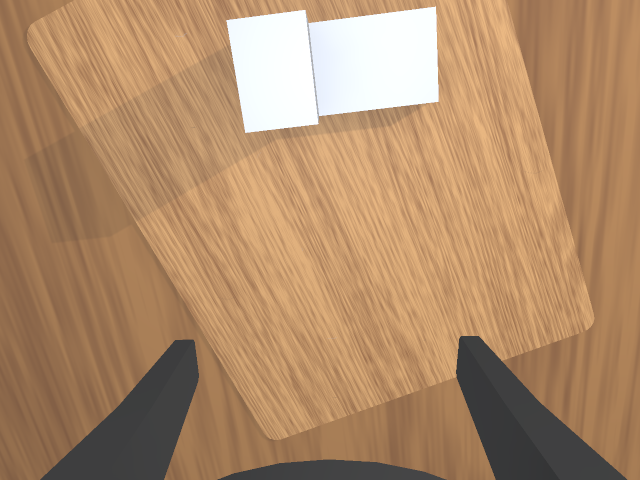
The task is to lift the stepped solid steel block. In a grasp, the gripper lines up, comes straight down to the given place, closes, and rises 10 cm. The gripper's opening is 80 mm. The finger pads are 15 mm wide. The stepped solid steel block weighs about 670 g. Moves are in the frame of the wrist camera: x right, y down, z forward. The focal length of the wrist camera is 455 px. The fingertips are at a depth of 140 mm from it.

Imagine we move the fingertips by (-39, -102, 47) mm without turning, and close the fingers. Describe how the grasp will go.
It's held firmly, and lifts cleanly.

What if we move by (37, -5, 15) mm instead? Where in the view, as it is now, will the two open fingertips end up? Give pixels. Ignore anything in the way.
(318, 333) and (554, 330)

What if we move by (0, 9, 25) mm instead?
(215, 364) and (436, 361)

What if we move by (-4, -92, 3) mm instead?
(186, 62) and (441, 57)

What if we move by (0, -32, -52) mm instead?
(124, 264) and (539, 258)

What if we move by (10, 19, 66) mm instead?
(257, 362) and (434, 360)

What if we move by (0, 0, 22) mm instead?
(213, 342) and (438, 339)

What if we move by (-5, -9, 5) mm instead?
(186, 327) and (438, 324)

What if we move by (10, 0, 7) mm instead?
(232, 353) and (481, 350)
